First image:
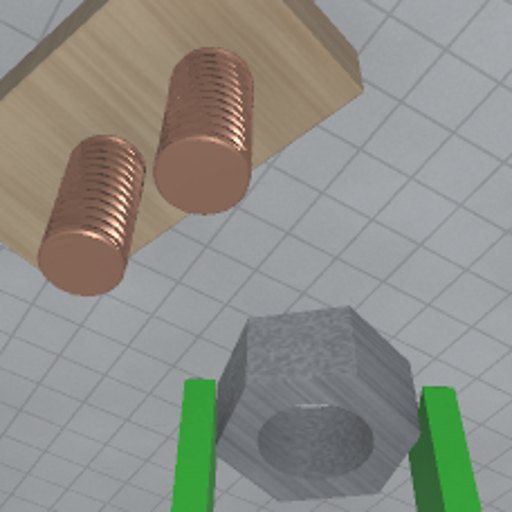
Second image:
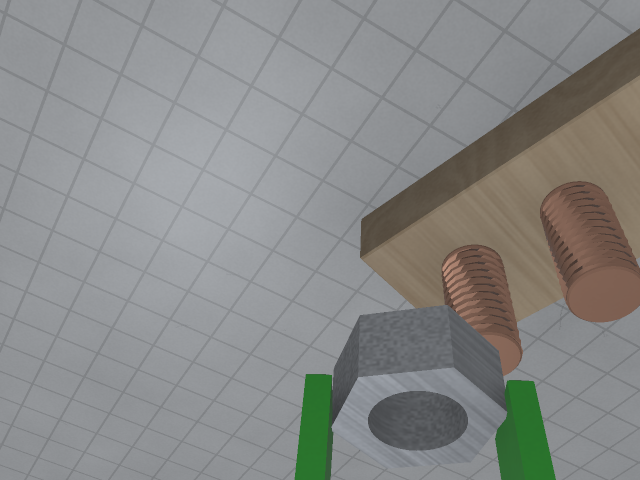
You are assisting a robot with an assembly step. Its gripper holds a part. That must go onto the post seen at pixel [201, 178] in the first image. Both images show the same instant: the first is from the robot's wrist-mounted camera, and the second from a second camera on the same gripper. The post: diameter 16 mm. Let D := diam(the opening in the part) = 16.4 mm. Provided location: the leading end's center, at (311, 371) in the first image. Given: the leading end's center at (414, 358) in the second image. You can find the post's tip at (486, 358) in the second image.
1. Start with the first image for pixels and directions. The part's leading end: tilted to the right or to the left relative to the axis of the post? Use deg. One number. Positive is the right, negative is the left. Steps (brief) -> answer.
Leading end at (311, 371)
10 mm back along its center line: (314, 422)
If it were straight, that would be at (314, 424)
The difference has a component of 0.1 px to the left
At about 6.98 px/mm, that's 0.1 / 6.98 = 0.0 mm
Its back end leans asin(0.0 / 10) = 0° that way
=> 0

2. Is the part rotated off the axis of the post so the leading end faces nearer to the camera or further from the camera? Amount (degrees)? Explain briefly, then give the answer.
Leading end at (311, 371)
10 mm back along its center line: (314, 422)
If it were straight, that would be at (314, 424)
The difference has a component of 1.5 px nearer to the camera
At about 4.43 px/mm, that's 1.5 / 4.43 = 0.3 mm
Its back end leans asin(0.3 / 10) = 2° that way, so its leading end points further from the camera
=> Further, 2°

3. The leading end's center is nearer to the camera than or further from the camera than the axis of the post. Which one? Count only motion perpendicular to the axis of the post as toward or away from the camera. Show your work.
The first image: leading end at (311, 371), post at (201, 178)
The second image: leading end at (414, 358), post at (486, 358)
Let g be the gap along the axis, d the offset away from the first image's camera, and s the offset to the right in the first image
s ≈ 17.8 mm
In the first image it looks 27.6 mm out along the axis: 0.58 g + 0.81 d - 0.09 s = 27.6
In the second image it looks -1.5 mm out along the axis: 0.74 g - 0.65 d - 0.15 s = -1.5
Solving: g = 20.4 mm, d = 21.4 mm
=> Further

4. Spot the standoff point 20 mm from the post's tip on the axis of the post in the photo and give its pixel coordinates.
(192, 261)

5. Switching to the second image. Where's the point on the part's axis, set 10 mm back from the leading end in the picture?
(416, 404)

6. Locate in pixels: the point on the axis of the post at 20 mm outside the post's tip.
(498, 434)

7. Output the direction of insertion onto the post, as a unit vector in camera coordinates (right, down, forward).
[0.06, -0.62, 0.79]

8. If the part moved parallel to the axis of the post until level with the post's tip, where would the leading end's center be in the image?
(410, 282)

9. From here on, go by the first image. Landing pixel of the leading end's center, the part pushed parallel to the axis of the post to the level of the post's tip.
(307, 282)

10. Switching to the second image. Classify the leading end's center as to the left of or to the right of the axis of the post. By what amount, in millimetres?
Left, 13.9 mm

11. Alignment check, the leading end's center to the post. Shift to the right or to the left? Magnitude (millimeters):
Right, 13.9 mm

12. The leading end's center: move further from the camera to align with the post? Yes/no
Yes

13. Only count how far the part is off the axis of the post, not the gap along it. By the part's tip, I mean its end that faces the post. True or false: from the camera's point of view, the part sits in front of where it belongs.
True

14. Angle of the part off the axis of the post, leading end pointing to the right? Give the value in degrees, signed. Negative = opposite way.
0
